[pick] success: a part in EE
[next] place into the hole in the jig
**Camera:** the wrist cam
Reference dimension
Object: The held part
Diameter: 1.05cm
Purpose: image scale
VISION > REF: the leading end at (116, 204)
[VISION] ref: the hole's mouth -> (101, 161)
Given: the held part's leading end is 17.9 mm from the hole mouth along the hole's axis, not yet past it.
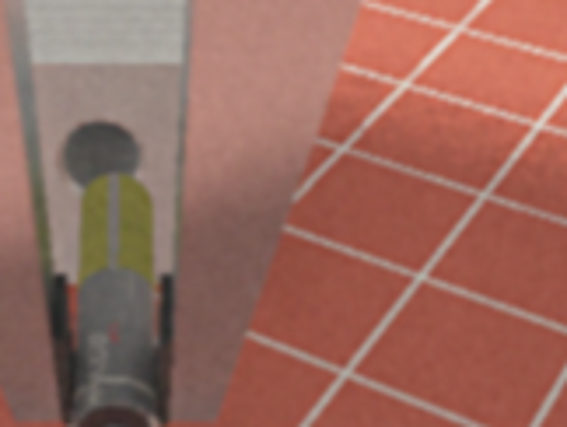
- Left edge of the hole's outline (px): (62, 160)
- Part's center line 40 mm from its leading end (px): (115, 409)
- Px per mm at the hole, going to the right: 6.4
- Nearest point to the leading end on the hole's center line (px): (98, 229)
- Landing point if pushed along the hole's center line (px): (118, 137)
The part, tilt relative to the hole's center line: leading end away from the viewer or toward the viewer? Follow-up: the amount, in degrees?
Toward, 3 degrees
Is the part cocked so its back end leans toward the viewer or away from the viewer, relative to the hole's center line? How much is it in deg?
Away, 3 degrees
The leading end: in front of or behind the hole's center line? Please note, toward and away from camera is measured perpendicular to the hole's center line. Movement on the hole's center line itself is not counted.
In front
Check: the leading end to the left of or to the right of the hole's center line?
Right
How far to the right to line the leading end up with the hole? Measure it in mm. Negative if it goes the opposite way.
-3
